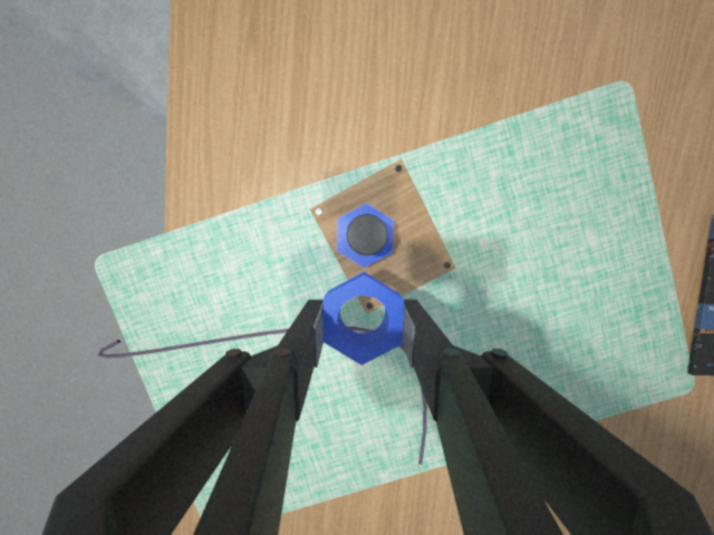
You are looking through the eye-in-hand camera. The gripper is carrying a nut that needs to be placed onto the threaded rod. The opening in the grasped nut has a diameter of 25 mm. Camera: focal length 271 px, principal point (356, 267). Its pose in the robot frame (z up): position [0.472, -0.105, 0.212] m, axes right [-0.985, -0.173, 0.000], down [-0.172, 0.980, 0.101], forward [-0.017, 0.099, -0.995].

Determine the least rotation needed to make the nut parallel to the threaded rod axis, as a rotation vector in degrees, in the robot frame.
[-2, -1, 0]

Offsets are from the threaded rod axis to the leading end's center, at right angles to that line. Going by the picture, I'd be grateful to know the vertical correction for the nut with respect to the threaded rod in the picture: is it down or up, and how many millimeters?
Up, 42.3 mm

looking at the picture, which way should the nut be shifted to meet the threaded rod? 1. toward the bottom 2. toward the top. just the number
2

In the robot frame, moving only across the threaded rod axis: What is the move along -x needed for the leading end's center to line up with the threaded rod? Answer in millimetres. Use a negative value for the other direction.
-4.8

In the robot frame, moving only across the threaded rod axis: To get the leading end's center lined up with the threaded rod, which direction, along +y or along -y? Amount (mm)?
42.1 mm -y

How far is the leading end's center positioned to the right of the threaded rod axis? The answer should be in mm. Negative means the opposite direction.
-2.6

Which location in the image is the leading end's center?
(362, 311)

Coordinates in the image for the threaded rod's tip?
(367, 234)

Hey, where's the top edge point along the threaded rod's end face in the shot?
(367, 215)

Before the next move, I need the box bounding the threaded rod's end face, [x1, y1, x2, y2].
[347, 215, 386, 254]

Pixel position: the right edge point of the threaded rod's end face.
(386, 234)

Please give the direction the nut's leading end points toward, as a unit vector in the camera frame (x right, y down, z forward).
[0.01, -0.07, 1.00]

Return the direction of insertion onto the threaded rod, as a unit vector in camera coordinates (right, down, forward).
[0.00, -0.10, 0.99]

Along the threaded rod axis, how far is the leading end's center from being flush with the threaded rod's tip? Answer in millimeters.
Unclear from nearly end-on: roughly 0 to 8 mm. A side view would settle it.

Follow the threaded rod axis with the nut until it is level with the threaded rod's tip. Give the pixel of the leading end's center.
(362, 308)
